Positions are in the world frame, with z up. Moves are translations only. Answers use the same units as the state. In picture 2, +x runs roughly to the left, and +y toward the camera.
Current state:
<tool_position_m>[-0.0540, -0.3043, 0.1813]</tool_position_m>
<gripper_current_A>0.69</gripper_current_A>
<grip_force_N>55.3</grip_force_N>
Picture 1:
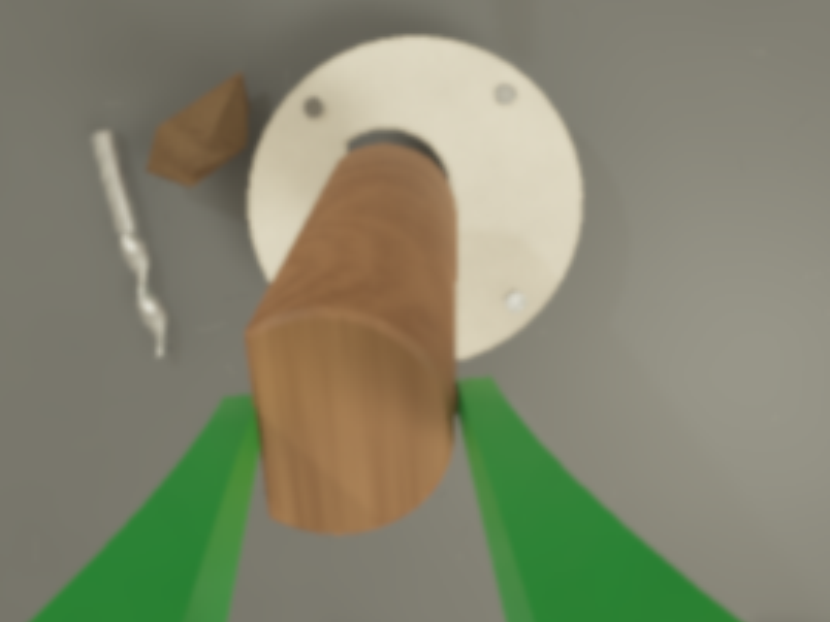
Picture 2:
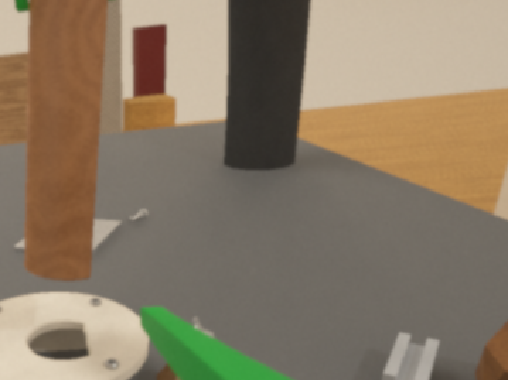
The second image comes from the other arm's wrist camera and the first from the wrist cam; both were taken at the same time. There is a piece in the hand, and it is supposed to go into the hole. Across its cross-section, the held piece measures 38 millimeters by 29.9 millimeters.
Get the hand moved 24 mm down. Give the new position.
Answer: [-0.0540, -0.3043, 0.1573]

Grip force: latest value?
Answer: 55.3 N
